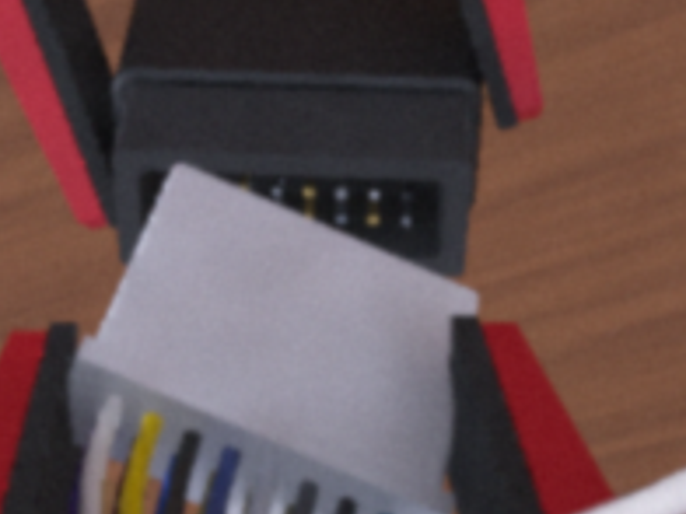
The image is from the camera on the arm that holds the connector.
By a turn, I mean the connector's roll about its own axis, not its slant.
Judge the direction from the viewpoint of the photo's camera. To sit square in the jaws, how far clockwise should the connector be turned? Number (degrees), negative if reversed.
-19.8
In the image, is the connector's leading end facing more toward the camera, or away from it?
Away
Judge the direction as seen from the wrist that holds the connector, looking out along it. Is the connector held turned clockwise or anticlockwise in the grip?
Clockwise
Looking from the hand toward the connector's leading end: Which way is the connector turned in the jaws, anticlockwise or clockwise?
Clockwise
